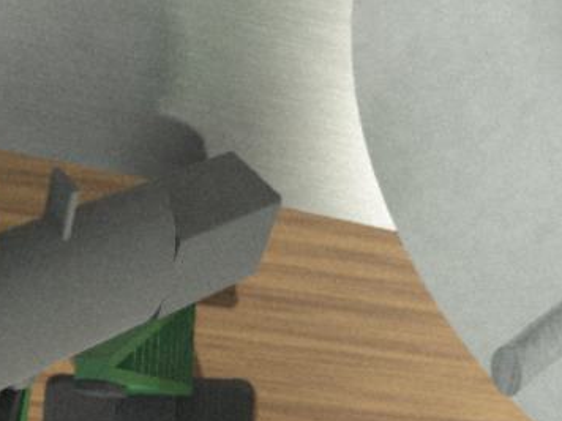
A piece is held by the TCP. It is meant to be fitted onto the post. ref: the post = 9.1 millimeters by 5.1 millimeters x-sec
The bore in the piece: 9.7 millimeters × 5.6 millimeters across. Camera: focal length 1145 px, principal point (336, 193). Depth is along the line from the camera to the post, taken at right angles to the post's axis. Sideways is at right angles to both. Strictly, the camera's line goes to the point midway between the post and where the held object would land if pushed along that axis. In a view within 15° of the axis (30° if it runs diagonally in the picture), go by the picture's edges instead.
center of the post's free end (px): (506, 372)
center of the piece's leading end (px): (244, 212)
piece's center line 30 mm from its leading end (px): (68, 285)
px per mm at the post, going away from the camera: 4.3
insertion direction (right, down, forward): [0.74, -0.44, 0.50]
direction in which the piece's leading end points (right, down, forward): [0.67, -0.29, 0.68]
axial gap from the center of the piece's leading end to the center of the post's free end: 0.0077 m
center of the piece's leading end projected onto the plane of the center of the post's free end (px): (285, 189)
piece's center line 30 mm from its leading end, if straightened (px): (62, 317)
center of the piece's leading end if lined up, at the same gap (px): (464, 404)
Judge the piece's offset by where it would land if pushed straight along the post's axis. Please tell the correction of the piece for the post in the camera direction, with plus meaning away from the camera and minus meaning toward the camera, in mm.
-22.1 mm
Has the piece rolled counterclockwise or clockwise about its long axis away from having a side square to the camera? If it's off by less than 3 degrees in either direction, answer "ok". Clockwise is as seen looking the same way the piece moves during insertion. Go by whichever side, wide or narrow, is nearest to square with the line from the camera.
counterclockwise
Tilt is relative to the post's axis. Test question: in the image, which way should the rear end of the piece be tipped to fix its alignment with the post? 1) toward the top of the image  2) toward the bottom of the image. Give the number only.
2
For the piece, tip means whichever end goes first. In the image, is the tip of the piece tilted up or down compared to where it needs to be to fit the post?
down
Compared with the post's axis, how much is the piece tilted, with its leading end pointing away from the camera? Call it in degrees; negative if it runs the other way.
13
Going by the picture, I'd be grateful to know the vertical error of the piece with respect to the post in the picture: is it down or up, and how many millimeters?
Up, 37.2 mm
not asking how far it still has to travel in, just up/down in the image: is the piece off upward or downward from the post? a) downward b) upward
b
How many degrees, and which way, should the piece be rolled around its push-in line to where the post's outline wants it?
7° counterclockwise.
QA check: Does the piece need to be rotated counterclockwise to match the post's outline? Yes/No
Yes
